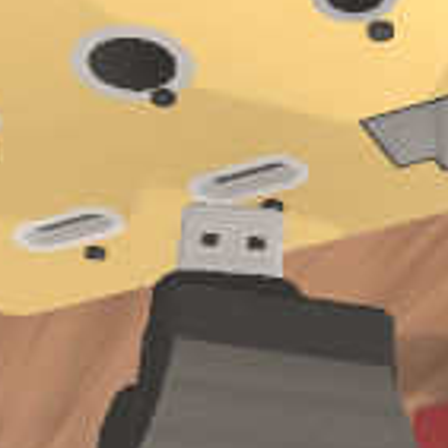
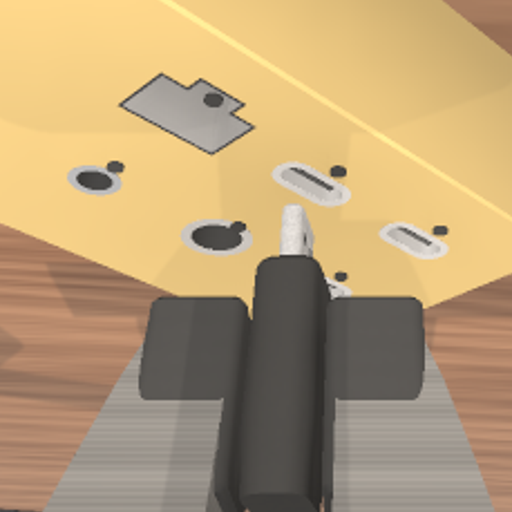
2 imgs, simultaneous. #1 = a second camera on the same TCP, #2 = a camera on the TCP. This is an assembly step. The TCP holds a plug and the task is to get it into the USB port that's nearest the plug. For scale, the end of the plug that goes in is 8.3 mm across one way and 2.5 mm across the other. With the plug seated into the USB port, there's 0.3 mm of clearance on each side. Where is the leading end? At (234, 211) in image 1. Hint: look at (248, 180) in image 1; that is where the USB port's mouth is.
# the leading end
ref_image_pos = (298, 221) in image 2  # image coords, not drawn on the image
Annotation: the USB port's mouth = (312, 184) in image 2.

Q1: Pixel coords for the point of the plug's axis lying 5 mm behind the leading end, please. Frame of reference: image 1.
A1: (229, 269)

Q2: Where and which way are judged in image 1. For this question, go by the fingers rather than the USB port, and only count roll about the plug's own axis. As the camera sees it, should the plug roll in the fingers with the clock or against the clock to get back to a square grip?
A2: with the clock

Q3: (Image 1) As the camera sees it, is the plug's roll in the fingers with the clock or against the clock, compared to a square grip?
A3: against the clock

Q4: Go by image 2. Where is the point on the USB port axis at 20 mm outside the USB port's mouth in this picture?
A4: (303, 358)

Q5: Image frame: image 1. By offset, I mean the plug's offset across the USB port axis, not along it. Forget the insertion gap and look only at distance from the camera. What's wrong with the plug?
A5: Too close to the camera.

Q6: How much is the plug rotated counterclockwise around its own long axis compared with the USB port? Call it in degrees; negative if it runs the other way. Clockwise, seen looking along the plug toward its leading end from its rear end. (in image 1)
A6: -36

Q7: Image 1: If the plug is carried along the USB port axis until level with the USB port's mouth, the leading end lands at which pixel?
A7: (237, 169)

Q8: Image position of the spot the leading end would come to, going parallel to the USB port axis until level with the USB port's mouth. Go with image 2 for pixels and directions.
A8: (300, 191)

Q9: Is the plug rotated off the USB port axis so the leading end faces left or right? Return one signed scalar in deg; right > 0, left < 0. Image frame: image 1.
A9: 0

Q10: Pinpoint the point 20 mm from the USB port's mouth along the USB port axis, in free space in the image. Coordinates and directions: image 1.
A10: (232, 423)

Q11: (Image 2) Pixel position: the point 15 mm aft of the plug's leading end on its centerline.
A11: (290, 353)

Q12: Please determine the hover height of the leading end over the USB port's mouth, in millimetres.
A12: 4.0

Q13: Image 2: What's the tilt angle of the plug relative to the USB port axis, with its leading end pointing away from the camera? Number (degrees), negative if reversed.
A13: 0

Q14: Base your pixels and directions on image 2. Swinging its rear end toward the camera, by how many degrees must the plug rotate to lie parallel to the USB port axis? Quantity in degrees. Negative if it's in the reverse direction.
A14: 0
